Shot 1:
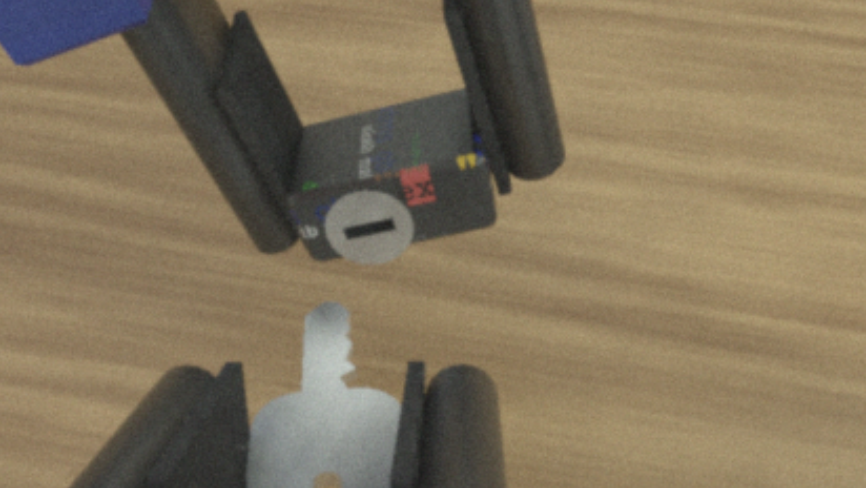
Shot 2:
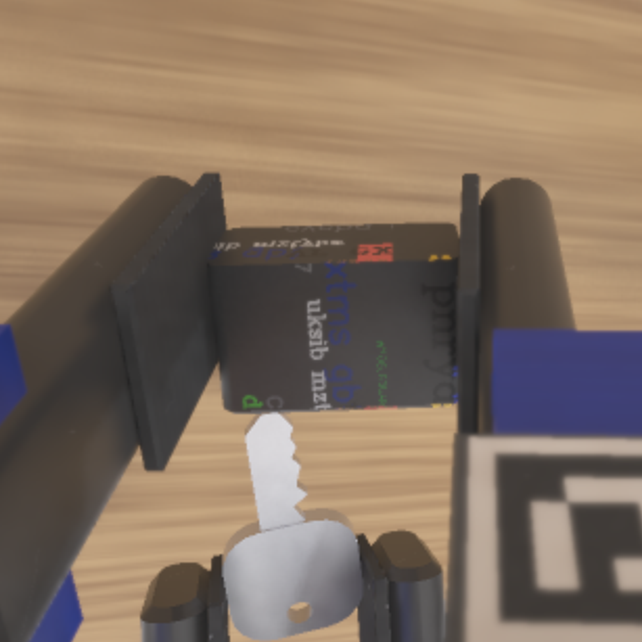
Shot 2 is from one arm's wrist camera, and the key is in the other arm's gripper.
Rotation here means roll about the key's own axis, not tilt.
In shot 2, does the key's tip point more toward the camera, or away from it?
toward
